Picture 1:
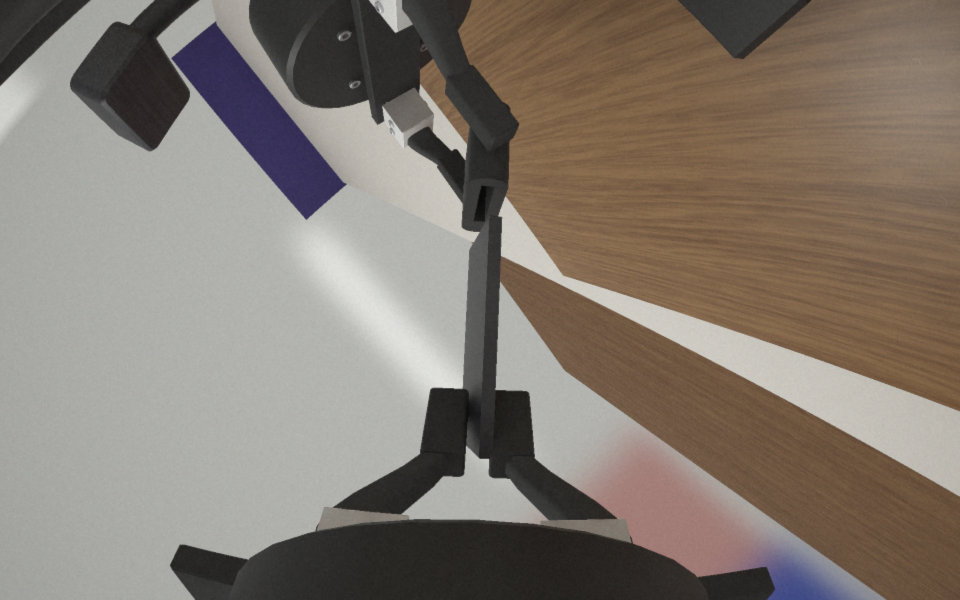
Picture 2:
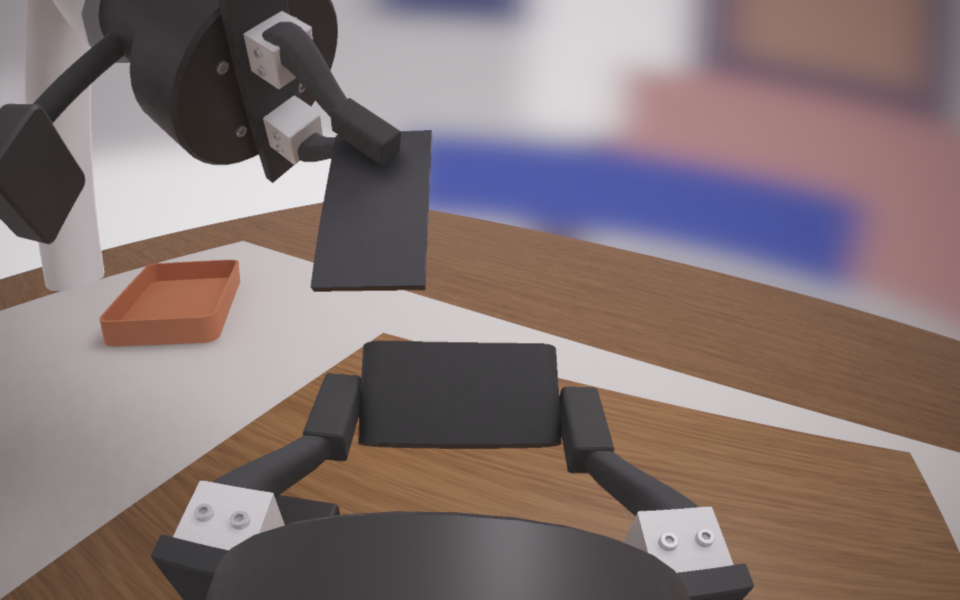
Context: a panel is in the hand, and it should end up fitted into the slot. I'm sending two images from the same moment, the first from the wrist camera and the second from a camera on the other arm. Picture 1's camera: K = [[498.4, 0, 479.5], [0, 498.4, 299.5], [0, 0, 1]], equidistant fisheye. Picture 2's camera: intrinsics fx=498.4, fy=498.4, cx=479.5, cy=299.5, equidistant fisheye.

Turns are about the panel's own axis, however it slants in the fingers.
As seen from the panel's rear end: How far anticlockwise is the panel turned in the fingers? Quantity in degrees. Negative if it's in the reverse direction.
-9.6
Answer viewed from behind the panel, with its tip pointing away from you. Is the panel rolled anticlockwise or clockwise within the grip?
Clockwise
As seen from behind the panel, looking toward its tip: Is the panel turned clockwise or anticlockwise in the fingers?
Clockwise
